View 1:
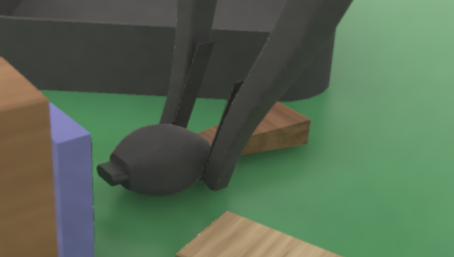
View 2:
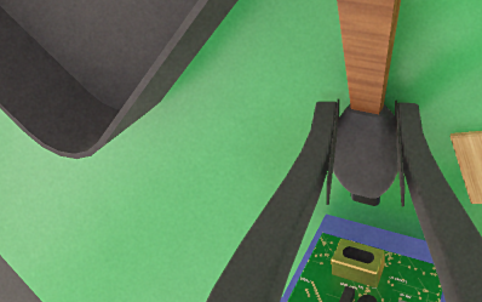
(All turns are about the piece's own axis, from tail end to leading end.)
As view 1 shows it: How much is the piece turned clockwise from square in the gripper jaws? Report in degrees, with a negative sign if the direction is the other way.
-17.6

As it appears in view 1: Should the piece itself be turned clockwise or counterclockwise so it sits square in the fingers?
Clockwise
